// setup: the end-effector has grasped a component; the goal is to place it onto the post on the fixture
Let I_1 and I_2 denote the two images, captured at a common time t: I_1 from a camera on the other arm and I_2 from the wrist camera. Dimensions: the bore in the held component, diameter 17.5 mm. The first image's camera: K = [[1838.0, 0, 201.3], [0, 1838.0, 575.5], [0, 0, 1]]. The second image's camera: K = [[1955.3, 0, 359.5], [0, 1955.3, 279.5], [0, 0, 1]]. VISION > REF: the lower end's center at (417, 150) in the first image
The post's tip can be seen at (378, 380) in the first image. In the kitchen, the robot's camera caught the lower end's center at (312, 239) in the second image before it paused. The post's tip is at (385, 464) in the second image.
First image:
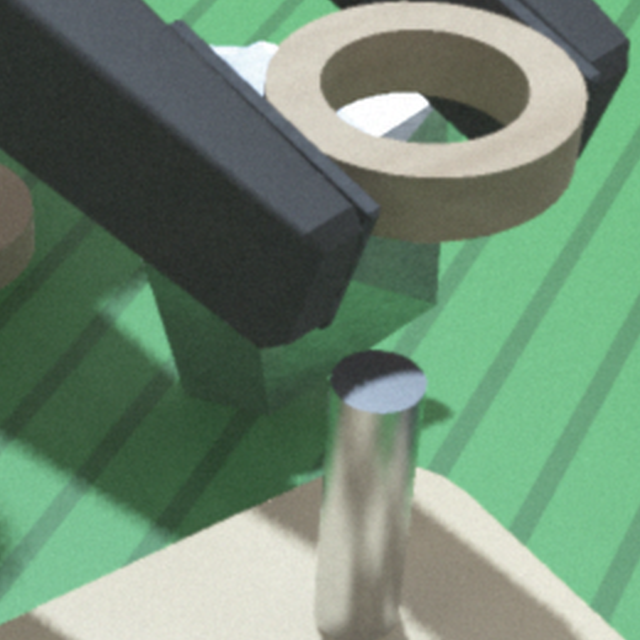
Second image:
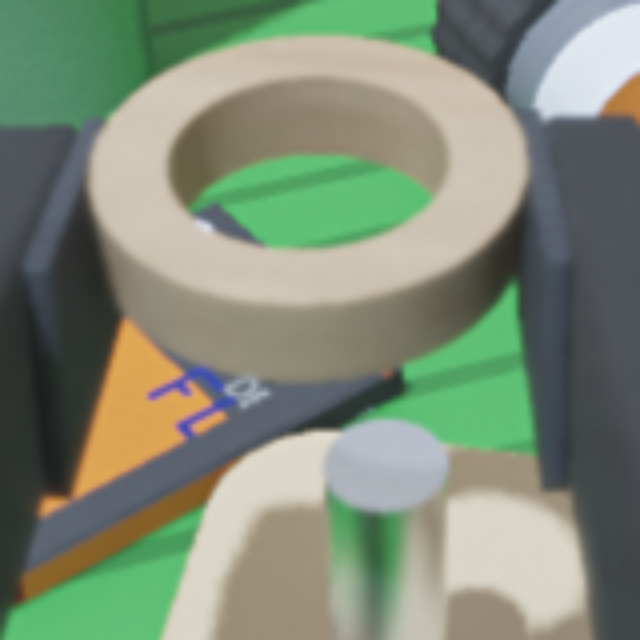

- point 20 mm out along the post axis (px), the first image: (396, 201)
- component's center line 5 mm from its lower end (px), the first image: (423, 99)
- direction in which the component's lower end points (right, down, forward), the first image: [-0.01, 0.68, 0.73]
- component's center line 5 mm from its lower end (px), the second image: (309, 176)
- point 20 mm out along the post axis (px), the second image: (379, 251)
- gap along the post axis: 22.4 mm
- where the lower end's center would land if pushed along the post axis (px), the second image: (326, 481)
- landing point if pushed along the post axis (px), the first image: (396, 352)
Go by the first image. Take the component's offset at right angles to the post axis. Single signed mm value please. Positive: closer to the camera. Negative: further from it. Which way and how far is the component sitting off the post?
-4.3
